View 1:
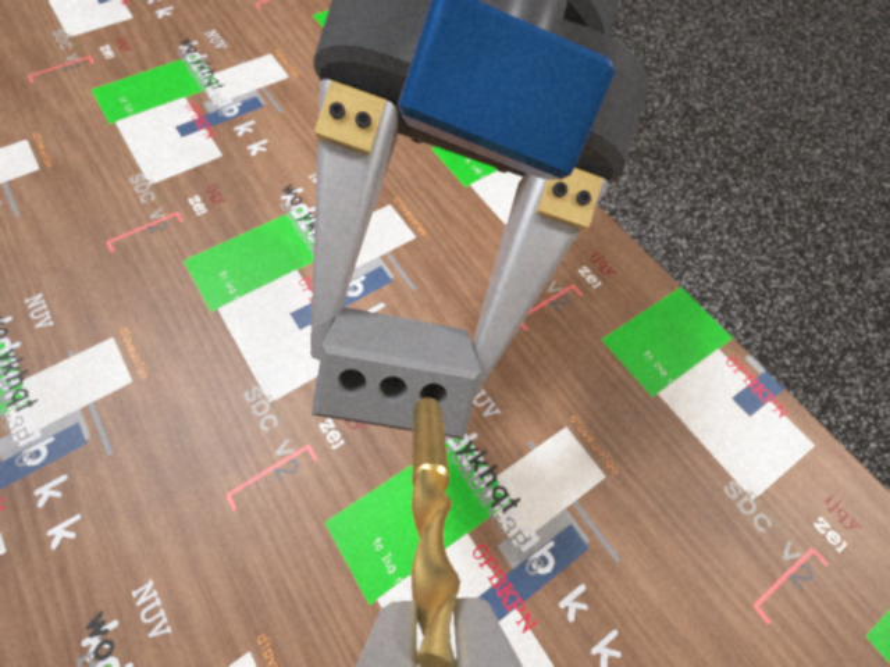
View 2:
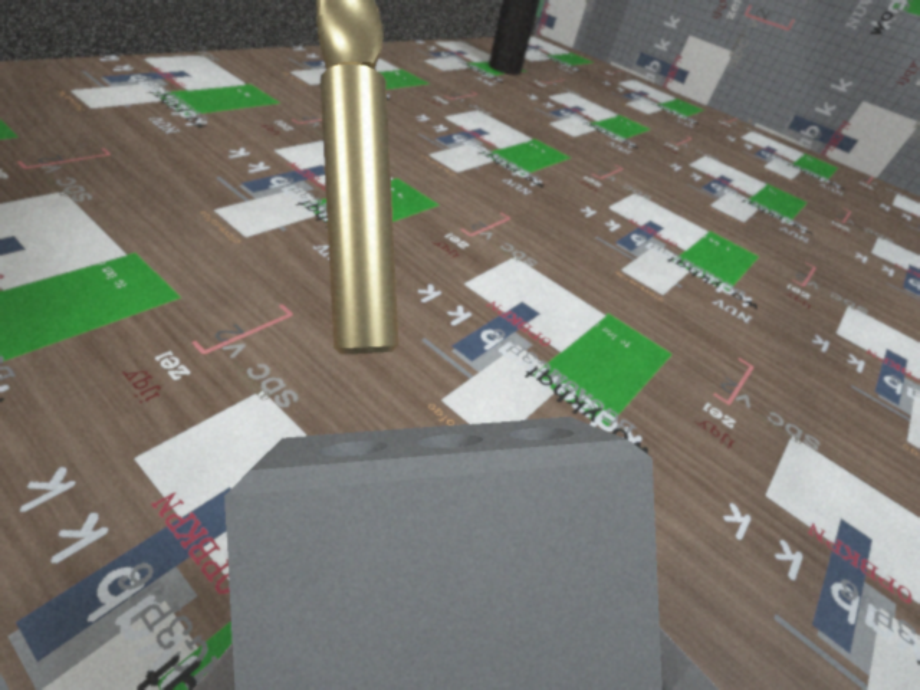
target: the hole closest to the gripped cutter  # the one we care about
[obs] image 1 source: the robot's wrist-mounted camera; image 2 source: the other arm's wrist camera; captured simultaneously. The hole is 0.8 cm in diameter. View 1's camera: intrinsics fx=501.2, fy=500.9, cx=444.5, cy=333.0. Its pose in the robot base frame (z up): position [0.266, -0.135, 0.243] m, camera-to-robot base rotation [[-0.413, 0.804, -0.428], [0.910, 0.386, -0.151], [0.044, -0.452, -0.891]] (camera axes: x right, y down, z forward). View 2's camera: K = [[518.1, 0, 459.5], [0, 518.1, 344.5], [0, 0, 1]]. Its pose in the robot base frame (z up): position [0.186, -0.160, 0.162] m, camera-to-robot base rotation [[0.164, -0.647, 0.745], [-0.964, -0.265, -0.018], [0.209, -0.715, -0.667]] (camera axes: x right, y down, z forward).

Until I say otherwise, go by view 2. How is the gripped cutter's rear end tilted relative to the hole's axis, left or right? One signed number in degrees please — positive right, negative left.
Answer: 0

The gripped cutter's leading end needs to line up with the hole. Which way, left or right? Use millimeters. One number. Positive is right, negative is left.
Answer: -2.1

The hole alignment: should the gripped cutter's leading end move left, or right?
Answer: left

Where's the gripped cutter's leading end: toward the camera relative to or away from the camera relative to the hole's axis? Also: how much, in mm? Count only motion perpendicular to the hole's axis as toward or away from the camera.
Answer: toward, 0.9 mm

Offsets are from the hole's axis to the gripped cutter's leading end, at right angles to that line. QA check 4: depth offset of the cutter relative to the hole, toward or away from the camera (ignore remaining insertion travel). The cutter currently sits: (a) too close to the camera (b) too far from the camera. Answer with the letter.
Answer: a

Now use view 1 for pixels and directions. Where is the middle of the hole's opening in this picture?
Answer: (433, 396)

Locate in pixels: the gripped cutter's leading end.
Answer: (427, 409)

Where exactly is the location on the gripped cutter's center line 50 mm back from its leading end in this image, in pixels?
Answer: (434, 547)

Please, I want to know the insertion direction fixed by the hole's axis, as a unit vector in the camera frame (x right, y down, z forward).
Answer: [-0.06, -0.30, 0.95]

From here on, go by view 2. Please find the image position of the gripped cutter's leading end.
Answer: (366, 353)

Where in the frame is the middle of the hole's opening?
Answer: (353, 448)

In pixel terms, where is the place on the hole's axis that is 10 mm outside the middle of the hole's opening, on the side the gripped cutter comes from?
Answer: (349, 363)

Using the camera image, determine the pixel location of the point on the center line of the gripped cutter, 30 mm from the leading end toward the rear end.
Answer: (353, 92)

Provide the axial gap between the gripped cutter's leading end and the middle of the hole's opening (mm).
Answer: 11.1 mm

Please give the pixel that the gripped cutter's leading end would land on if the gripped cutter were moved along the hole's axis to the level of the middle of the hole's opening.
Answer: (371, 448)

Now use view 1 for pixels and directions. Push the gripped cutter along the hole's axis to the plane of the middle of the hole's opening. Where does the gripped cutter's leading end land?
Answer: (426, 392)
